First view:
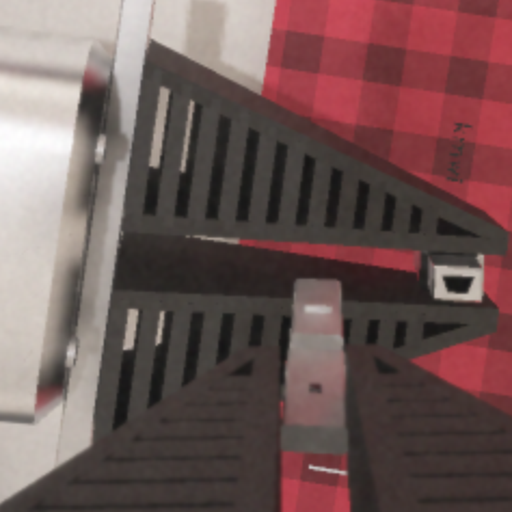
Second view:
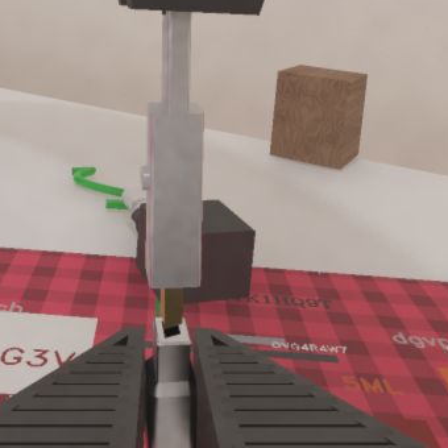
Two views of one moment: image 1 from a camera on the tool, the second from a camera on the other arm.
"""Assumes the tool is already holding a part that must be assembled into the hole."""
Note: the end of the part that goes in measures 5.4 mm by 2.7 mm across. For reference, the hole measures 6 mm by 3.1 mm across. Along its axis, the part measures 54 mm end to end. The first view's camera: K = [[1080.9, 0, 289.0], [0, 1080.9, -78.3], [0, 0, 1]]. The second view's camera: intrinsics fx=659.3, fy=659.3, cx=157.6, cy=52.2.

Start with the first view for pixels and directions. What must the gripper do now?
Shift the part 24 mm right and 9 mm away from the camera. Then slide it straight in.
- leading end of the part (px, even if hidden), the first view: (317, 289)
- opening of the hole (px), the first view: (457, 284)
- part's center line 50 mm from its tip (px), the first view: (314, 422)
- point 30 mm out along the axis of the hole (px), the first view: (482, 346)
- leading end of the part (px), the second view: (171, 318)
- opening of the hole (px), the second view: (171, 329)
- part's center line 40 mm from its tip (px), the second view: (176, 41)
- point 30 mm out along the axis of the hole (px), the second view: (174, 172)
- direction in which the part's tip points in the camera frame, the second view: [-0.01, 0.99, 0.14]
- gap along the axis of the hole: 17 mm
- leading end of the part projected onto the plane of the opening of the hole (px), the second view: (169, 424)
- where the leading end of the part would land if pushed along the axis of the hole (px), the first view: (318, 259)
